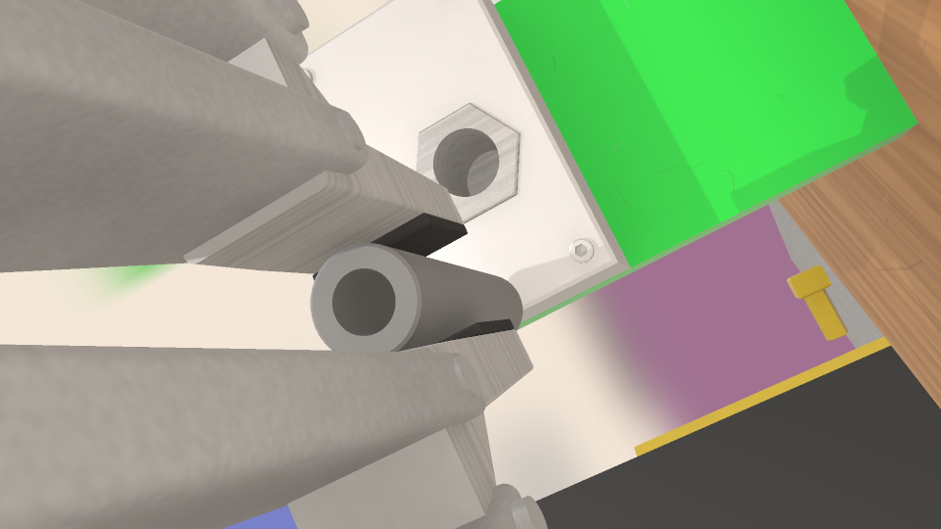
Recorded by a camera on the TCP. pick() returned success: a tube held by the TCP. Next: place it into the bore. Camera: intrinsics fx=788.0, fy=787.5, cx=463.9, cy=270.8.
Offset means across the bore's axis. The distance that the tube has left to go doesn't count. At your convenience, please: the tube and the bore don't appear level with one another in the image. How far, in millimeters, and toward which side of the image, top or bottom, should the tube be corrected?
Toward the top, 28.9 mm
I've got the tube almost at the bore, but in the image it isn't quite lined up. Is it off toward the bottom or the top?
bottom
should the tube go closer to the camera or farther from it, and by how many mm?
farther from the camera, 16.1 mm
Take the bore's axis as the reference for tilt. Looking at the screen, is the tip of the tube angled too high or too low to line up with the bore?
Too low
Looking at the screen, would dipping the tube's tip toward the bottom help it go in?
No
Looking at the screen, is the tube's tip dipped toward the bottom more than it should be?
Yes
